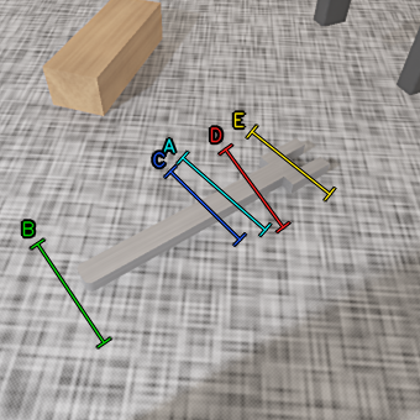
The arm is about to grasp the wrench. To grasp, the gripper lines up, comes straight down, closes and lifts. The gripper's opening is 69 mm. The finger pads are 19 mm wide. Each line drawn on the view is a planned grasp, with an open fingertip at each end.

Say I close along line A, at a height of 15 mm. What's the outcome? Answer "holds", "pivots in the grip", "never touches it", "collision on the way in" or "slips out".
never touches it
